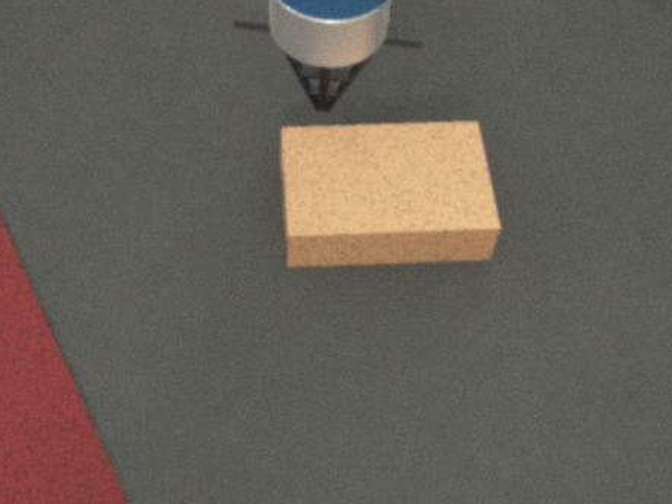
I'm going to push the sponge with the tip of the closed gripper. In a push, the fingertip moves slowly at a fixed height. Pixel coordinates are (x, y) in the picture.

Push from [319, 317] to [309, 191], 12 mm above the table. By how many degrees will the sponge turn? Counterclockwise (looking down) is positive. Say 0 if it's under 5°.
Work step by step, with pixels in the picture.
In the picture, it goes mostly up.
The center of mass is at [384, 192].
The push's line passes left of the center of mass.
Pushing up, left of the center of mass, turns it clockwise.
Answer: -30
